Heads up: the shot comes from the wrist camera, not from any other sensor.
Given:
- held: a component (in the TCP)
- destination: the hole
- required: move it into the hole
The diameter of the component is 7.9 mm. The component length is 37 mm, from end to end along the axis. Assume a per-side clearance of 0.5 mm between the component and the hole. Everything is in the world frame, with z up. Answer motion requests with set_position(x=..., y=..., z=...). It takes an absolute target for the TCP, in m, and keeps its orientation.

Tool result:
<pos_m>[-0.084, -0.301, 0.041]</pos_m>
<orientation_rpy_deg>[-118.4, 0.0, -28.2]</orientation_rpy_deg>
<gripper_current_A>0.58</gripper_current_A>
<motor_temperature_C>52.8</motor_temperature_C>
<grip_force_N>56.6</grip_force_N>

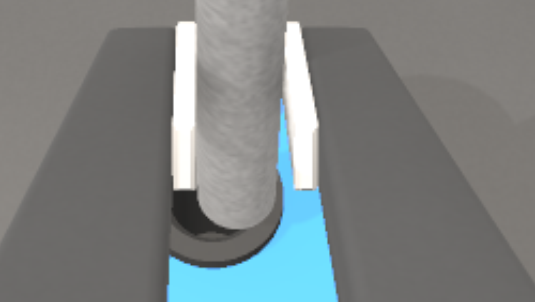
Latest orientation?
[-118.4, 0.0, -28.2]
